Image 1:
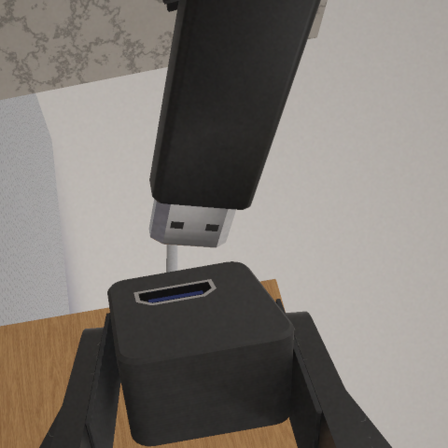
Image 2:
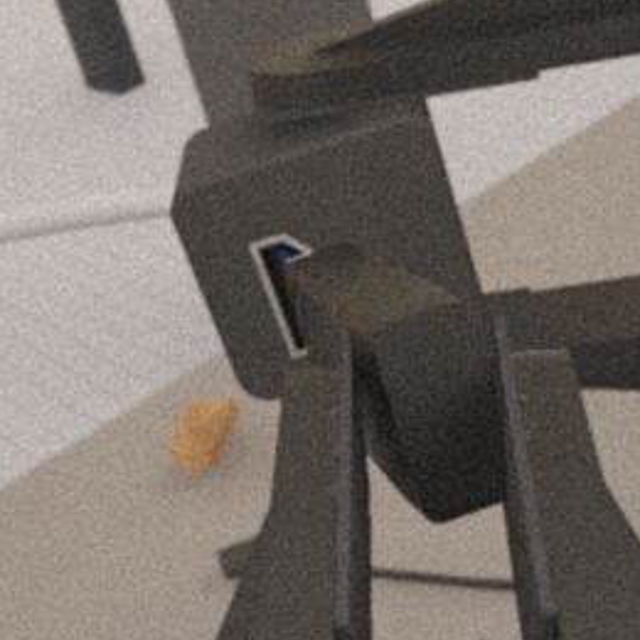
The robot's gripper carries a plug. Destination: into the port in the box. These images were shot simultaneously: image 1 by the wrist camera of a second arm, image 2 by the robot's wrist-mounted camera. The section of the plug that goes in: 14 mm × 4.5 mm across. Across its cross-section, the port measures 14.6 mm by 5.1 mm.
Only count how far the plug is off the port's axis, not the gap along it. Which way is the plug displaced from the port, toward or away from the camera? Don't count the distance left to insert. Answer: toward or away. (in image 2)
toward
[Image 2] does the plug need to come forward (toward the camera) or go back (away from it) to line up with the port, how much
back, 3.7 mm
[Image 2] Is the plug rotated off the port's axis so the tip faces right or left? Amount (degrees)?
Left, 10°
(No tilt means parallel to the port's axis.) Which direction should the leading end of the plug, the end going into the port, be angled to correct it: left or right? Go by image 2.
right
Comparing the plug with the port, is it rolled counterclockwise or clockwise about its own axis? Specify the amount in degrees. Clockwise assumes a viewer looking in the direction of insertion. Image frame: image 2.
Clockwise, 3°
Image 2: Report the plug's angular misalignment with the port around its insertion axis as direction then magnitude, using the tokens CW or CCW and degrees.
CW 3
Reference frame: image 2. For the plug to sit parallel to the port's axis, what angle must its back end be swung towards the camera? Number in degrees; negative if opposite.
-18
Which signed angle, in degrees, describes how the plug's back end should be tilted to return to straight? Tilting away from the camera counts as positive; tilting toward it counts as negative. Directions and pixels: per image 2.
+18°
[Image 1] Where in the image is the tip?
[187, 239]
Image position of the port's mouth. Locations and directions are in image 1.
[175, 293]
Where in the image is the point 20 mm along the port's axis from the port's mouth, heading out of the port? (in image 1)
[165, 195]
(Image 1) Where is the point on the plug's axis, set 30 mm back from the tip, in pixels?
[233, 57]
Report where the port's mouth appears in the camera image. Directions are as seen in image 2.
[297, 294]
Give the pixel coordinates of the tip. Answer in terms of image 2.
[322, 313]
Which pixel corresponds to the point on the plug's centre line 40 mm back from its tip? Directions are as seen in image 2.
[418, 390]
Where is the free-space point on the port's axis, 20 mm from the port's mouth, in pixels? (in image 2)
[297, 377]
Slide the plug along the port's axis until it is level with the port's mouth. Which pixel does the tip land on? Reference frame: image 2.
[320, 266]
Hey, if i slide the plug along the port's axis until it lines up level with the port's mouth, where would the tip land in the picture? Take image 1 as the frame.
[192, 299]
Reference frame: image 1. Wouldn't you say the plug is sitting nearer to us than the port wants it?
Yes
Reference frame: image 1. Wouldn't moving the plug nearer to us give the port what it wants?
No
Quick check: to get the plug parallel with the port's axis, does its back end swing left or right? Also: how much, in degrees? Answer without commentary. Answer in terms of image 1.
Left, 16°
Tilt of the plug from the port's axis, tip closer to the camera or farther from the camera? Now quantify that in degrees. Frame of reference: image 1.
Farther, 13°
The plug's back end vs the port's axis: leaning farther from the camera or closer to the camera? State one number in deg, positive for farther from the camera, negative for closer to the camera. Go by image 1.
-13
